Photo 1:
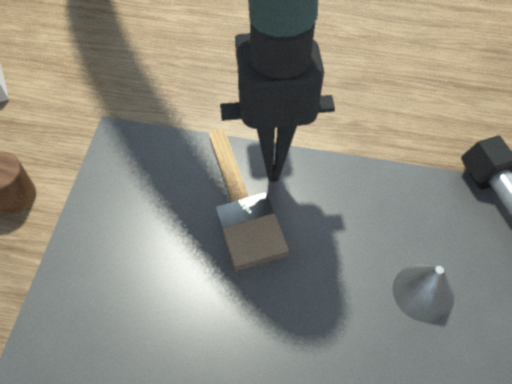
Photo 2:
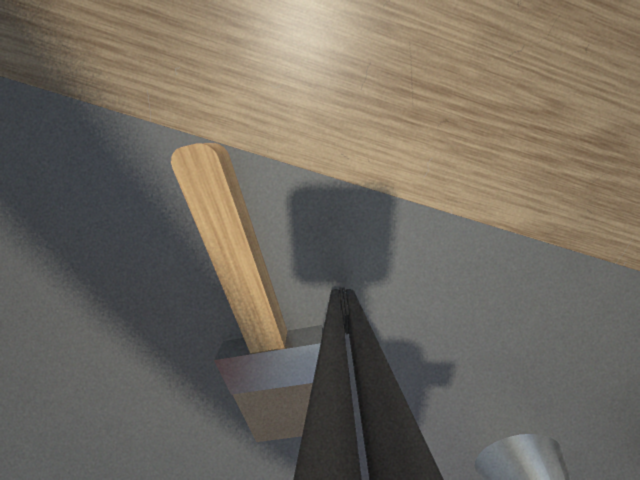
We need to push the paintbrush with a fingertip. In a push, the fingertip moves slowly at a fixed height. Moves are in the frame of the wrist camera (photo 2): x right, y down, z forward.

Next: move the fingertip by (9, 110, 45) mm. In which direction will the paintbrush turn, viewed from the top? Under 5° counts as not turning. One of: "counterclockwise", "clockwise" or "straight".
straight
